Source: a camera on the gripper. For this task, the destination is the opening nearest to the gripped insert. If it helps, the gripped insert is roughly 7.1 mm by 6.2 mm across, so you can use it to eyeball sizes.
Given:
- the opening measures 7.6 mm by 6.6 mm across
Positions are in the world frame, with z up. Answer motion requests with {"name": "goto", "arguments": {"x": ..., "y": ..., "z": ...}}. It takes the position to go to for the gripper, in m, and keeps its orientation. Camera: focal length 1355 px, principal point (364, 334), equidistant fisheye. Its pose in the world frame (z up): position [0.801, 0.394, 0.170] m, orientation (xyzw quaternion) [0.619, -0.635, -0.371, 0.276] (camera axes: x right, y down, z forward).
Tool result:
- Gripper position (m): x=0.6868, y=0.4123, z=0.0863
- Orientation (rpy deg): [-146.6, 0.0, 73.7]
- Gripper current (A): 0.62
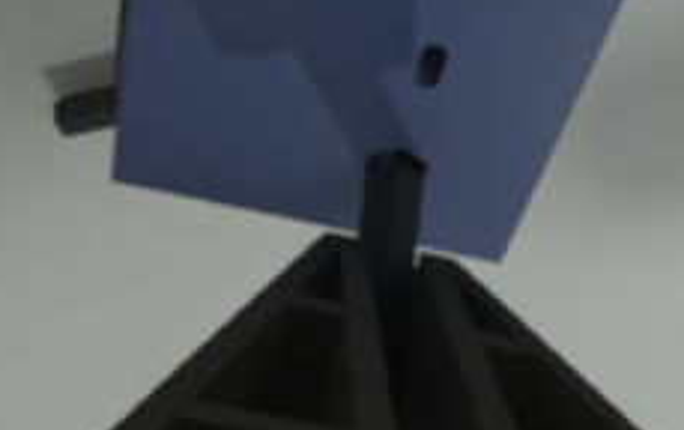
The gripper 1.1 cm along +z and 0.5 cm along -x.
{"name": "goto", "arguments": {"x": 0.6818, "y": 0.4123, "z": 0.0973}}

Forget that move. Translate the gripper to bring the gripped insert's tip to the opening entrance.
{"name": "goto", "arguments": {"x": 0.6868, "y": 0.4122, "z": 0.0850}}
